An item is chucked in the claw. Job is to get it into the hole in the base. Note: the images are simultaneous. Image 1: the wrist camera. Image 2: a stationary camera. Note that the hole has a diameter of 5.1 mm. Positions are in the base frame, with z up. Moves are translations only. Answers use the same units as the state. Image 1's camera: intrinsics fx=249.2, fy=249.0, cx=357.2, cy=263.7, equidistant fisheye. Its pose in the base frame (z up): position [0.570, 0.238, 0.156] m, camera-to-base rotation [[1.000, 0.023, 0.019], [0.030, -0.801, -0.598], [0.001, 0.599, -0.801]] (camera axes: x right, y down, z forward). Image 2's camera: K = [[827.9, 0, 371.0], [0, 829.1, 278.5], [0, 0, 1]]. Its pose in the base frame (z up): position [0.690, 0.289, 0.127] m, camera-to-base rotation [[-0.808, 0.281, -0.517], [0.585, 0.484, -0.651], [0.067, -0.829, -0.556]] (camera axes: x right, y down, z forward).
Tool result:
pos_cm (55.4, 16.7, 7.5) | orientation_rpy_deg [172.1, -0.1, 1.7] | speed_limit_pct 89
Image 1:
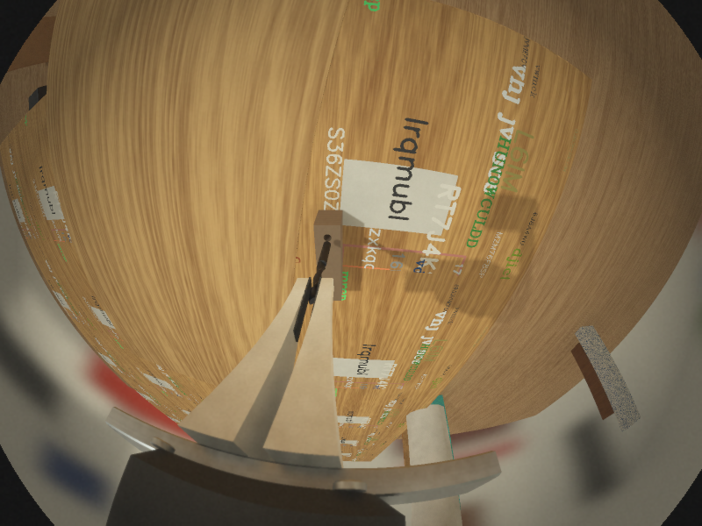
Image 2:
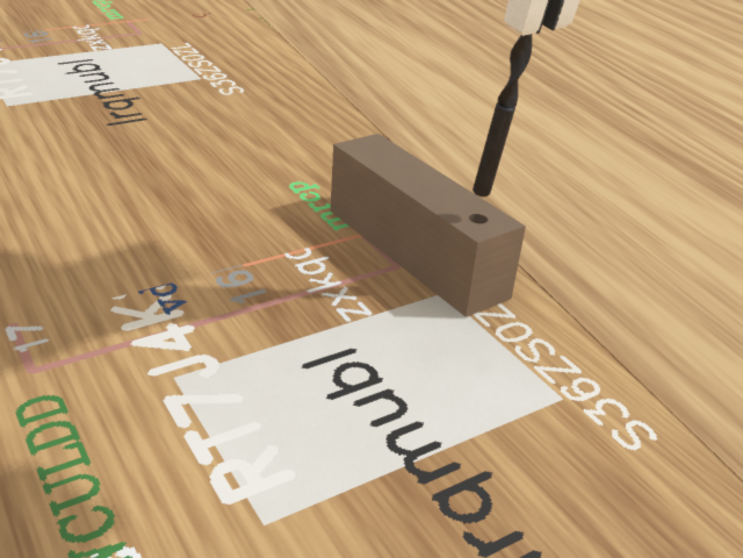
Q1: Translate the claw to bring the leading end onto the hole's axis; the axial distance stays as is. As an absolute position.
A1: (55.3, 16.7, 7.5)
